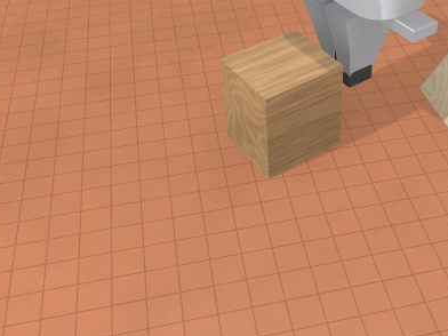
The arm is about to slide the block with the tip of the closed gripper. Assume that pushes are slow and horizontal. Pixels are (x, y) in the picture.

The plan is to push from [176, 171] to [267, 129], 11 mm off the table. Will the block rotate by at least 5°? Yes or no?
No
